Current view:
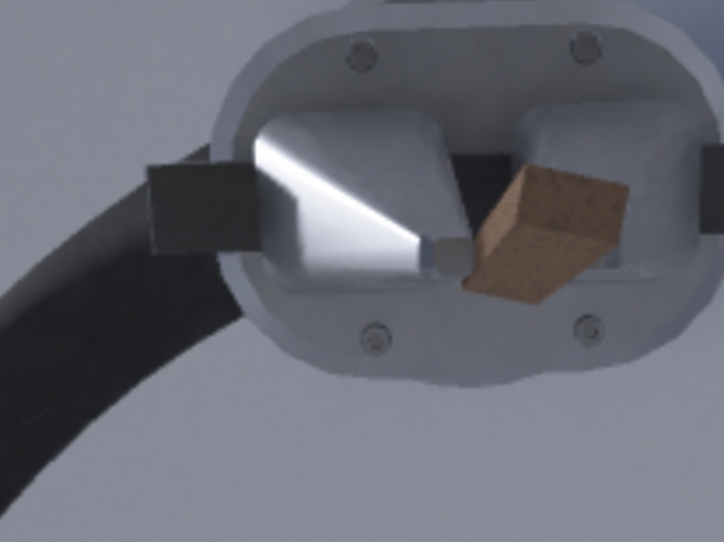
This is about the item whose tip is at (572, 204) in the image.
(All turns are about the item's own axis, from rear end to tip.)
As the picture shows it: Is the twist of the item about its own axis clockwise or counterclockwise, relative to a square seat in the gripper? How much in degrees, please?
Clockwise, 13.4°
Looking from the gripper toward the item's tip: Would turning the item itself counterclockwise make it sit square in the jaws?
No
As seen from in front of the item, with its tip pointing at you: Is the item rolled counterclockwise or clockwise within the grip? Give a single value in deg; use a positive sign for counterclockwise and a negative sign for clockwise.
-13.4
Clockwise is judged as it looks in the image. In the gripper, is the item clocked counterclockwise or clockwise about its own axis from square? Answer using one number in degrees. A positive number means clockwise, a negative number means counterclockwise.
+13.4
